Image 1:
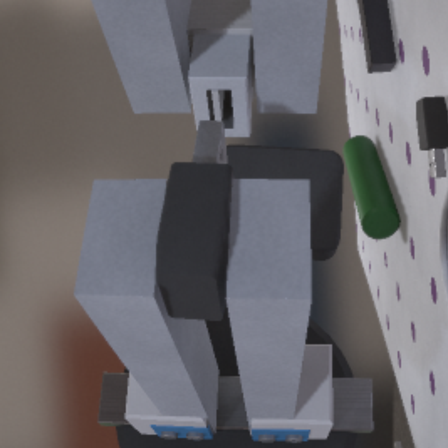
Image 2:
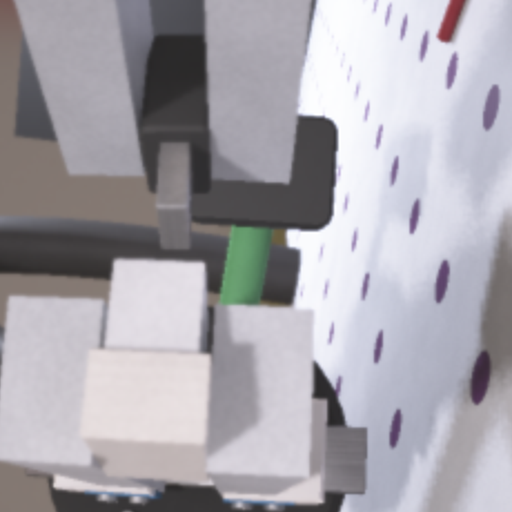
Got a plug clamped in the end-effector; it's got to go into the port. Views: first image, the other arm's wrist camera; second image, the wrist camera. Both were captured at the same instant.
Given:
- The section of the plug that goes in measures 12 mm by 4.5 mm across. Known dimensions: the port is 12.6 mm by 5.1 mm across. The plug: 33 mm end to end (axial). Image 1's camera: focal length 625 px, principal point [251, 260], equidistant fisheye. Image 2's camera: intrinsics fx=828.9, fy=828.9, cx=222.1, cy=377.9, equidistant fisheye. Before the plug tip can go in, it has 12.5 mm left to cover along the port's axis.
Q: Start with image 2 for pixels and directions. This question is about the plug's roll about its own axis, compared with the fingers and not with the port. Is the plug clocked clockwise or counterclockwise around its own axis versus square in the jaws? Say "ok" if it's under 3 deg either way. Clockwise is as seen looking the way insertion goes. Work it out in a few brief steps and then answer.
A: Across its tip, its midline runs from [158, 228] to [188, 229]
Square in the fingers, that would run from [158, 228] to [188, 229]
So it's rolled about 0°
Answer: ok
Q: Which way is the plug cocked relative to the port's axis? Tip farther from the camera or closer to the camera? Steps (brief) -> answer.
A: Tip at [173, 229]
30 mm back along its center line: [182, 80]
If it were straight, that would be at [188, 73]
The difference has a component of 6.5 px farther from the camera
At about 3.73 px/mm, that's 6.5 / 3.73 = 1.7 mm
Its back end leans asin(1.7 / 30) = 3° that way, so its tip points closer to the camera
Answer: Closer
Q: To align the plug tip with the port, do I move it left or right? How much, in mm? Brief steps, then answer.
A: Tip at [173, 229], port at [164, 290]
Gap along the axis ≈ 12.5 mm
Pushed straight in, it lands at [167, 305]
Its miss has a component of 3.4 px right
Scale that way ≈ 7.16 px/mm
Offset = 3.4 / 7.16 = 0.5 mm
Answer: Left, 0.5 mm
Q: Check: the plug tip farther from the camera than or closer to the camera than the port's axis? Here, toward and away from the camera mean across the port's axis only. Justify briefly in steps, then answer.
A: Image 2: tip at [173, 229], port at [164, 290]
Image 1: tip at [213, 141], port at [220, 109]
Let g be the gap along the axis, d the offset away from image 2's camera, and s the offset to the right in image 2
s ≈ 0.5 mm
In image 2 it looks 9.2 mm out along the axis: 0.91 g - 0.42 d = 9.2
In image 1 it looks 6.1 mm out along the axis: 0.75 g - 0.64 d - 0.15 s = 6.1
Solving: g = 12.3 mm, d = 4.8 mm
Answer: Farther
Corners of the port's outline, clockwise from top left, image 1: [205, 89], [231, 89], [234, 129], [211, 129]
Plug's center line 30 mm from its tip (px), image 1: [192, 281]
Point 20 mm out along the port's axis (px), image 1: [213, 189]
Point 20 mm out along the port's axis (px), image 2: [176, 167]
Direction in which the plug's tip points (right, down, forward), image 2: [-0.02, 0.93, -0.37]
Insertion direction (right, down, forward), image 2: [-0.05, 0.95, -0.32]
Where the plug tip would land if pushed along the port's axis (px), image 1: [218, 93]
